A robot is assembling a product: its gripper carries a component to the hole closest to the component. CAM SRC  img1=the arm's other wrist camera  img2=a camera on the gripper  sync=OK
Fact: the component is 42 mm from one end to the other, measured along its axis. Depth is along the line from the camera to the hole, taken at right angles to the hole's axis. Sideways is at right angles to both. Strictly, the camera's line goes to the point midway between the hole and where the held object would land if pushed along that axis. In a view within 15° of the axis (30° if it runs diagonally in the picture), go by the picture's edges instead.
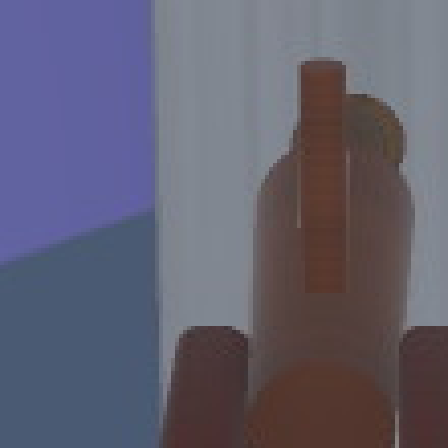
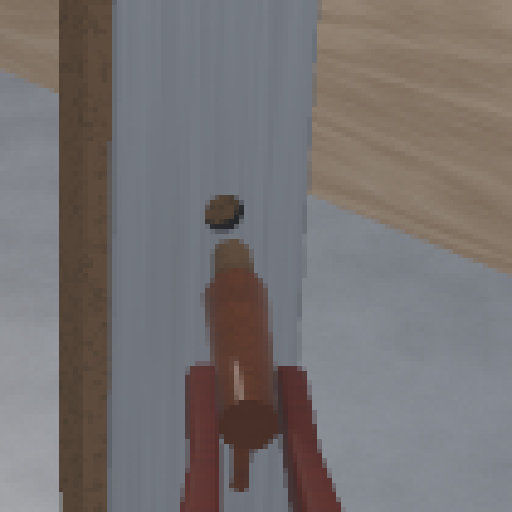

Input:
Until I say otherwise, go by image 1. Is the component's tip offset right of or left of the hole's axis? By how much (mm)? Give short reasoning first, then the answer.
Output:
Tip at (339, 145), hole at (356, 140)
Gap along the axis ≈ 8.5 mm
Pushed straight in, it lands at (371, 98)
Its miss has a component of 14.9 px right
Scale that way ≈ 16.84 px/mm
Offset = 14.9 / 16.84 = 0.9 mm
Final answer: Right, 0.9 mm

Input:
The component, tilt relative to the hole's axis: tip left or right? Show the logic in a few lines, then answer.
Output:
Tip at (339, 145)
30 mm back along its center line: (326, 338)
If it were straight, that would be at (200, 347)
The difference has a component of 123.7 px right
At about 20.43 px/mm, that's 123.7 / 20.43 = 6.1 mm
Its tail end leans asin(6.1 / 30) = 12° that way, so its tip points left
Final answer: Left

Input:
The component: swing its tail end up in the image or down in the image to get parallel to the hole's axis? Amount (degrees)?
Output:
Down, 1°

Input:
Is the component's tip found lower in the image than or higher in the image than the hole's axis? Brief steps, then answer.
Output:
Tip at (339, 145), hole at (356, 140)
Gap along the axis ≈ 8.5 mm
Pushed straight in, it lands at (371, 98)
Its miss has a component of 42.9 px up in the image
Scale that way ≈ 16.4 px/mm
Offset = 42.9 / 16.4 = 2.6 mm
Final answer: Higher
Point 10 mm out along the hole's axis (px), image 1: (317, 198)
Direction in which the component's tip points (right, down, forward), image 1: [0.01, -0.19, 0.98]
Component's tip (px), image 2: (231, 256)
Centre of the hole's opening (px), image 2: (223, 213)
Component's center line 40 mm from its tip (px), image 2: (248, 417)
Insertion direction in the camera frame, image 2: [-0.21, -0.33, 0.92]
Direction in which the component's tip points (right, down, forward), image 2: [-0.01, -0.35, 0.94]
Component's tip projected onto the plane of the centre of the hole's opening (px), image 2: (216, 231)

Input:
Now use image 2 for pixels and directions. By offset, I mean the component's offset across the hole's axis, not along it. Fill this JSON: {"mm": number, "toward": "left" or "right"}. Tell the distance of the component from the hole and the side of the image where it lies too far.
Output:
{"mm": 2.1, "toward": "left"}

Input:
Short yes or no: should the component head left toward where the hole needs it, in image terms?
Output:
No
